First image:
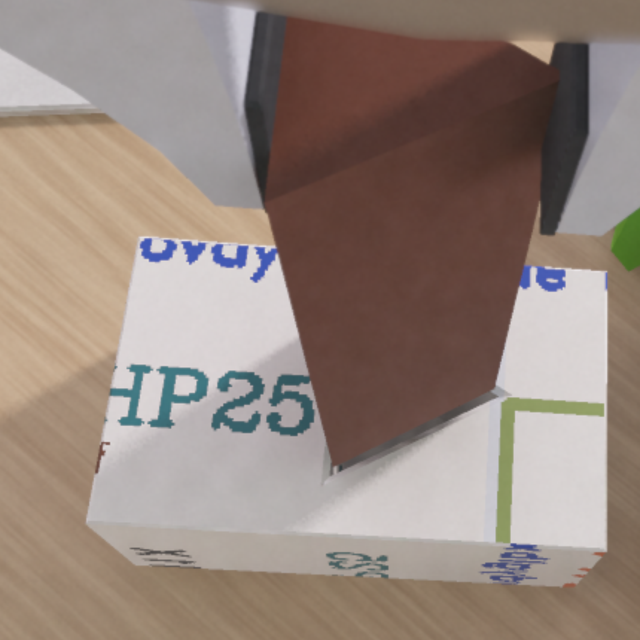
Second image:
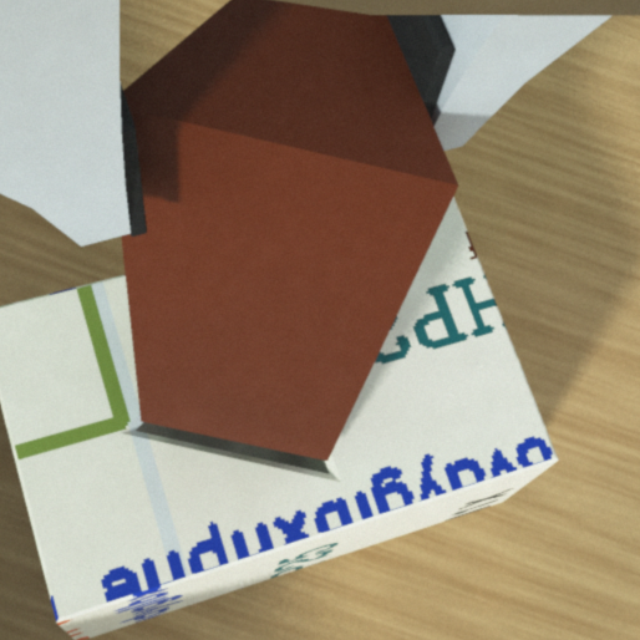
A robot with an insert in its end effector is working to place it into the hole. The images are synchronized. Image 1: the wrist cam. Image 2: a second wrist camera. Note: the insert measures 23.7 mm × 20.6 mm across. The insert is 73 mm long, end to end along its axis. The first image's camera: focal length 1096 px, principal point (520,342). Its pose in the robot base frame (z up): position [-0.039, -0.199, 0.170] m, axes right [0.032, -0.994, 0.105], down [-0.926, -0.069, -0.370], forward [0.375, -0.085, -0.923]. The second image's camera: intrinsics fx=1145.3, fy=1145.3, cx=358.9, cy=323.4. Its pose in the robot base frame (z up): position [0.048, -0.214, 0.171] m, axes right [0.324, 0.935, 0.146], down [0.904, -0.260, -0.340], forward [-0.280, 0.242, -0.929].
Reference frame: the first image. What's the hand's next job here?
It's lined up and straight, so slide it straight in.

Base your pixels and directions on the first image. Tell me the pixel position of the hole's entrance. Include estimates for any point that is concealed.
(392,387)

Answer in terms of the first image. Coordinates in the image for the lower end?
(392,383)

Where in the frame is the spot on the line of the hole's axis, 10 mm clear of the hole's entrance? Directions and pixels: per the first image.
(392,361)

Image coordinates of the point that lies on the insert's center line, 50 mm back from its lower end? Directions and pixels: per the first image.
(385,210)

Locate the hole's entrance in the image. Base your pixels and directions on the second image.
(246,396)

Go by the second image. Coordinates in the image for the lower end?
(246,390)

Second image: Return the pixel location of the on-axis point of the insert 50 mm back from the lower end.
(277,212)

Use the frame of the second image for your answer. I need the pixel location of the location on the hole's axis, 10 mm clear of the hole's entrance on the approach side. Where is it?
(250,373)

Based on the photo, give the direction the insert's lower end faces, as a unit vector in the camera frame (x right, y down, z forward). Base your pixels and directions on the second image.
[-0.15, 0.36, 0.92]

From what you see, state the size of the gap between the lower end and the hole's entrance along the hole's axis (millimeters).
2.3 mm

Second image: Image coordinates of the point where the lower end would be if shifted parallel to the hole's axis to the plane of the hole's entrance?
(245,395)

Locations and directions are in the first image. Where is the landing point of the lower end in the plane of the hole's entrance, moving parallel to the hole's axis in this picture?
(392,388)
